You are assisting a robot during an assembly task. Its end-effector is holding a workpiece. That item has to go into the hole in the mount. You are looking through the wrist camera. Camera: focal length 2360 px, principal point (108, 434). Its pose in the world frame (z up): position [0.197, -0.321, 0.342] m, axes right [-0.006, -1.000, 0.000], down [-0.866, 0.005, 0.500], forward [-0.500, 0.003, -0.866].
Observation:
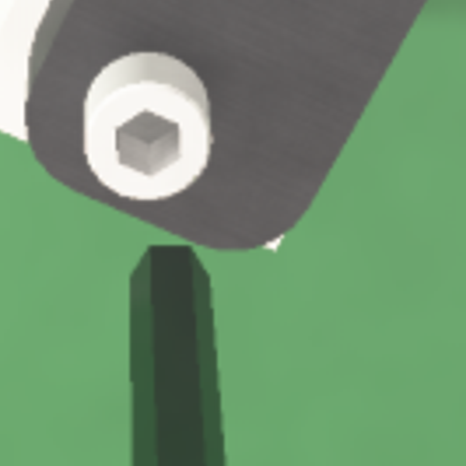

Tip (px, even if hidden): (169, 275)
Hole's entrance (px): (148, 143)
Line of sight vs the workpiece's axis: 26 deg
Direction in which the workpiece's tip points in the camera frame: [0.00, -0.50, 0.87]
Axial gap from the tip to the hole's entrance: 33.8 mm
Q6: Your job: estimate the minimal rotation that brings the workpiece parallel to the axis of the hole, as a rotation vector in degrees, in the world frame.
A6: [0, 0, 0]
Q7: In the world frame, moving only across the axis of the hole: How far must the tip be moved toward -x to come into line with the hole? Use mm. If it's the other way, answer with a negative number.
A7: 1.8
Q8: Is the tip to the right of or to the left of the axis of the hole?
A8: Right
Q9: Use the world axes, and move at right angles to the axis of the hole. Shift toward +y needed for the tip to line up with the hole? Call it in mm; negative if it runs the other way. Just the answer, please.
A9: 1.4
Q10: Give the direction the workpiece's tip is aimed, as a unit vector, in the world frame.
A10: [0.00, 0.00, -1.00]
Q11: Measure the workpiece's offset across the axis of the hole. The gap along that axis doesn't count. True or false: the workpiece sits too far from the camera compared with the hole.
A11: False
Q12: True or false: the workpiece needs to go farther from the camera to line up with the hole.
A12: True
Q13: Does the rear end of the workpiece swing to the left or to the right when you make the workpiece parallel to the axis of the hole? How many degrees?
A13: 0 deg
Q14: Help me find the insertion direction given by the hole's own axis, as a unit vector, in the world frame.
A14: [0.00, 0.00, -1.00]
